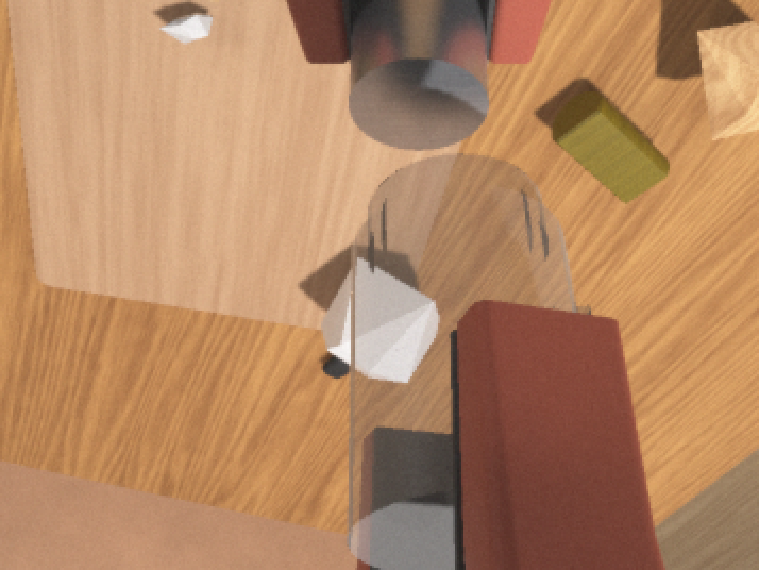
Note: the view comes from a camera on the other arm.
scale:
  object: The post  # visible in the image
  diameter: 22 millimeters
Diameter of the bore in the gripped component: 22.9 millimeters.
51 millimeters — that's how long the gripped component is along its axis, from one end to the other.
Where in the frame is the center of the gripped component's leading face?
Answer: [454, 213]

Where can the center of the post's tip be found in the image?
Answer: [418, 107]

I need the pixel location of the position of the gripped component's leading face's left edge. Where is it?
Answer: [367, 217]

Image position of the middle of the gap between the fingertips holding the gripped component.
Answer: [470, 392]

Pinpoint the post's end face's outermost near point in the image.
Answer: [416, 58]

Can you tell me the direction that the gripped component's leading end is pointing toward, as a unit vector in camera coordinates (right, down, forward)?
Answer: [-0.04, -0.80, 0.60]

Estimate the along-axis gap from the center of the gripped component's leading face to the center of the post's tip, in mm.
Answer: 14 mm

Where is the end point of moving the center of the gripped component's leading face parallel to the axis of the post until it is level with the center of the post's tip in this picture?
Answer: [453, 141]

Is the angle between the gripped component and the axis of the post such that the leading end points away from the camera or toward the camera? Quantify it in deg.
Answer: Away, 7°

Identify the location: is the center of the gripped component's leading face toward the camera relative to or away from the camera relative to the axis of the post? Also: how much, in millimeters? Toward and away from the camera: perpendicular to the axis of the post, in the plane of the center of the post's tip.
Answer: Away, 9 mm
